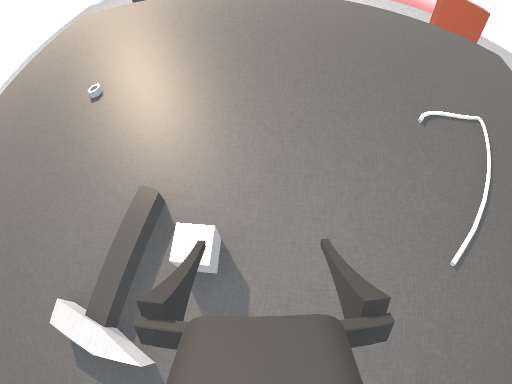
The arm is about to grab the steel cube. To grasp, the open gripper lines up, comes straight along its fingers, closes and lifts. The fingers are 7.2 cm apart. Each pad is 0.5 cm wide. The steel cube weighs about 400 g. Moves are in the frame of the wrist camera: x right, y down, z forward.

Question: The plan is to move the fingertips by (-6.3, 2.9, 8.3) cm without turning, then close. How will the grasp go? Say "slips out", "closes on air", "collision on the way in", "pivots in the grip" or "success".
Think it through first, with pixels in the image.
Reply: Open fingertips: (161, 253) and (232, 255)
Their height above the table: 1.3 cm
Way in: clear.
The fingers overlap it by 2.4 cm from their tips.
Width at the pads: 3.8 cm
Once gripped, the pads press on it head-on.
Weight: about 400 g
Center of mass: (197, 249)
The pads can hold that.
Answer: success

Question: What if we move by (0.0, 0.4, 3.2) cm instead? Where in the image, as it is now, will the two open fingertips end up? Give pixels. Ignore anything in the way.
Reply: (213, 239) and (309, 238)

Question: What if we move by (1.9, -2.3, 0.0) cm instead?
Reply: (236, 207) and (350, 205)
